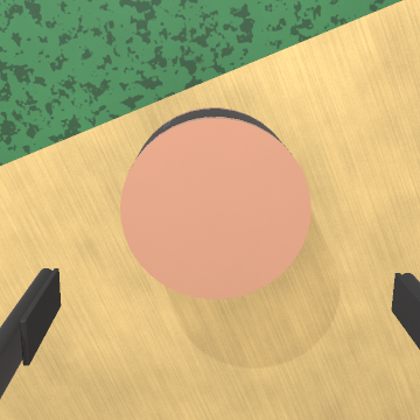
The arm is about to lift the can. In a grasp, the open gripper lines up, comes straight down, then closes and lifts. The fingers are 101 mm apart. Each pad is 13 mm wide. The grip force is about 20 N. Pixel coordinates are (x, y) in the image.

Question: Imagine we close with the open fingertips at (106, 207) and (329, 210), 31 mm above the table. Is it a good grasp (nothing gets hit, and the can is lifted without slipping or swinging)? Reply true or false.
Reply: true
